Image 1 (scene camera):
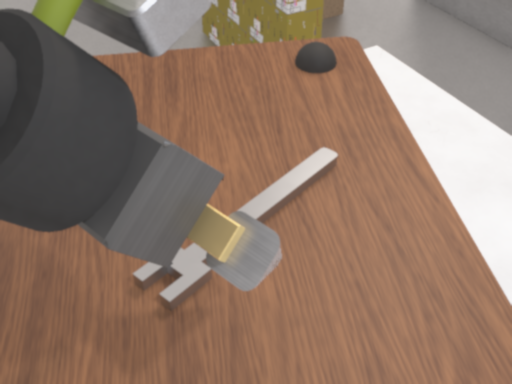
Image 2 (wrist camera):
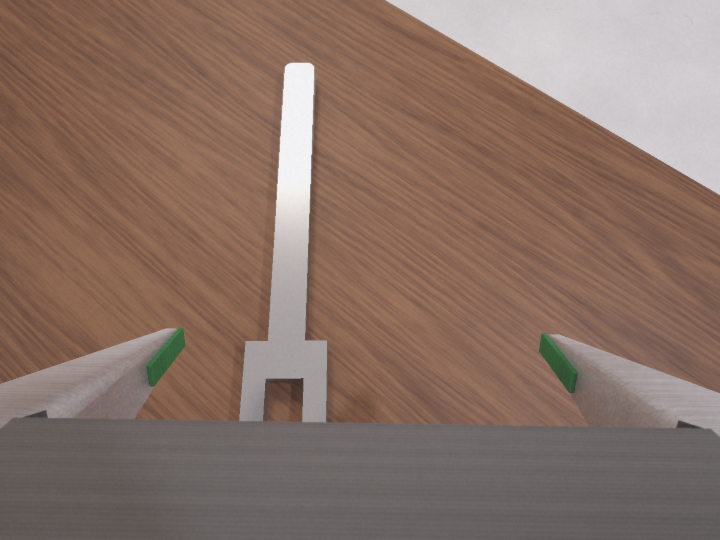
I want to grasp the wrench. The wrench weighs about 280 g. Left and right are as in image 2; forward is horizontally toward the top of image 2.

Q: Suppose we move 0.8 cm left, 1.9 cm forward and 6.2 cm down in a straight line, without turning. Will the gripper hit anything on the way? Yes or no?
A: No
